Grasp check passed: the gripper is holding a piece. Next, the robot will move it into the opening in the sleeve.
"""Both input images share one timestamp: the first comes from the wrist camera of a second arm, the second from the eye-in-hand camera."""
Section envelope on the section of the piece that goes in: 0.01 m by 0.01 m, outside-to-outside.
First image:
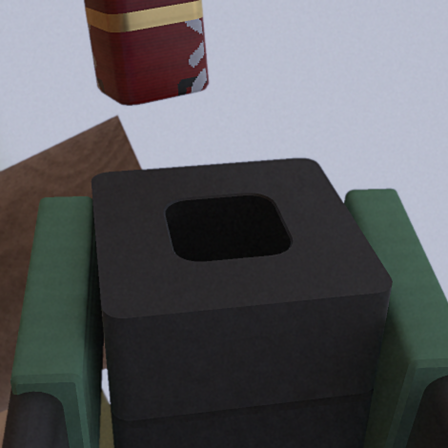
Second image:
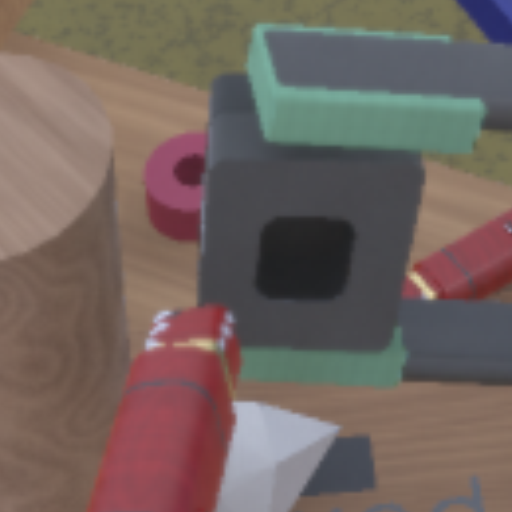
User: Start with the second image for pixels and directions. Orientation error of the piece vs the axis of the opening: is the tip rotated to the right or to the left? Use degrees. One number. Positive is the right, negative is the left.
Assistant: +8.8

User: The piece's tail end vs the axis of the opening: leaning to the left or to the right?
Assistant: Left

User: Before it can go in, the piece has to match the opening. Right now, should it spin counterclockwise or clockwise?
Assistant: clockwise

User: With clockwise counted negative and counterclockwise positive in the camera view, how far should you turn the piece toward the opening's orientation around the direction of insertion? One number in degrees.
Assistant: -16.2°

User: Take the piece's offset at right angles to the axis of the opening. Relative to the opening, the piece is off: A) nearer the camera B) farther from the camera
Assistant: B

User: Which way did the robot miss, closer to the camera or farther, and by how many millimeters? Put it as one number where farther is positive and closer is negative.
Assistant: +4.2 mm

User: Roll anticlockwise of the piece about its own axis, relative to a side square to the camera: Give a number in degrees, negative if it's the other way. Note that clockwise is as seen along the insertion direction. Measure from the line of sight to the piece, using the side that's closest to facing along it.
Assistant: +24.9

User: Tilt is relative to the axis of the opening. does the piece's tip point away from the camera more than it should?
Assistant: no

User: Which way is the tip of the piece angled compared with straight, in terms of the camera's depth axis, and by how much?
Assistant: Toward the camera, 3.3°
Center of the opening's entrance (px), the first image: (226, 224)
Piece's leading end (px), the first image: (152, 89)
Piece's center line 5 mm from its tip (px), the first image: (146, 41)
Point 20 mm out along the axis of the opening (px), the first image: (231, 25)
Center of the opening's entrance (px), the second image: (304, 261)
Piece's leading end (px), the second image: (198, 339)
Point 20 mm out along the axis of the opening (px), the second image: (309, 352)
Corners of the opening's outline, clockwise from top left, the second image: (263, 217), (357, 219), (343, 302), (254, 299)
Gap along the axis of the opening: 9.5 mm
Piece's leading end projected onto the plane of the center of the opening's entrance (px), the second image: (199, 297)
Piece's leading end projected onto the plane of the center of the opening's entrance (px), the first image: (155, 169)

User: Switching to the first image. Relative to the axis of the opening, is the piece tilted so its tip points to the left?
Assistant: No

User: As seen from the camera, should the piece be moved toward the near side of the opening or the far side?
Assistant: near

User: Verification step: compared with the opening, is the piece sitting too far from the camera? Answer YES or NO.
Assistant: YES

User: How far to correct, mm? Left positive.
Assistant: -7.4 mm

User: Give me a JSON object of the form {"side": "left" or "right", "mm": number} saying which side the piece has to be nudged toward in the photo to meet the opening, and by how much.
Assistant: {"side": "right", "mm": 7.4}
